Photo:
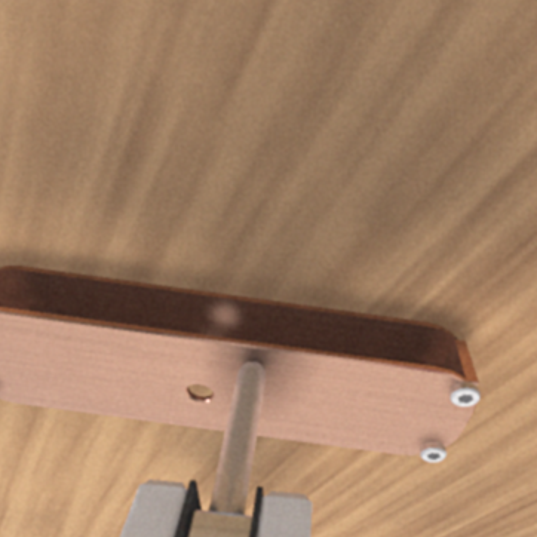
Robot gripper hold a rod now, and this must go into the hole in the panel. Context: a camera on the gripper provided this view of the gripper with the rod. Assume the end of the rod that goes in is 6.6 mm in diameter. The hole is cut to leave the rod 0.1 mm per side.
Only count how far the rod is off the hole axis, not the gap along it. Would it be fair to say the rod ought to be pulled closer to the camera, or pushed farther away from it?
pushed

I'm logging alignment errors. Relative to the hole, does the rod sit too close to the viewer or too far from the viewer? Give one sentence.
It sits too close to the viewer.

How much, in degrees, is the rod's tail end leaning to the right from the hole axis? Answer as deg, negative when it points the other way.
1.4

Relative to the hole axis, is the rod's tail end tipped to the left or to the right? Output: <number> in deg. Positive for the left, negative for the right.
-1.4

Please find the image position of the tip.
(253, 364)

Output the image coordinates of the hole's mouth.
(199, 393)

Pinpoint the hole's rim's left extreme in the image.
(186, 390)

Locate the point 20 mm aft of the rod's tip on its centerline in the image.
(238, 448)

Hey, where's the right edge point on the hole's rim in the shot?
(212, 396)

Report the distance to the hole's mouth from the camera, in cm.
12.0 cm

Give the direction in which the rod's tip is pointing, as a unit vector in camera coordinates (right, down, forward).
[0.05, -0.58, 0.81]

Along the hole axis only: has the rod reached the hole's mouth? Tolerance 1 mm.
yes

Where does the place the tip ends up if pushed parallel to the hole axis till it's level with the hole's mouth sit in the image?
(253, 364)

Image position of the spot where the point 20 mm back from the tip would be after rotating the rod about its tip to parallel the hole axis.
(236, 446)
